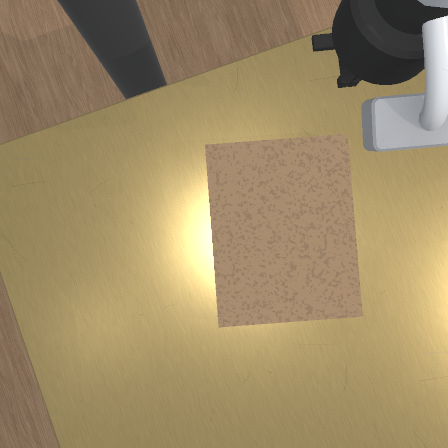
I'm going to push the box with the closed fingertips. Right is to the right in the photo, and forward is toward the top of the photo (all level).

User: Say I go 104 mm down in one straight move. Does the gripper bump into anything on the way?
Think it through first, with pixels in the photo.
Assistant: Path of the gripper's tip: (346, 82) to (322, 113)
Height above the table: 130 mm to 26 mm
Nothing is in the way.
Answer: No
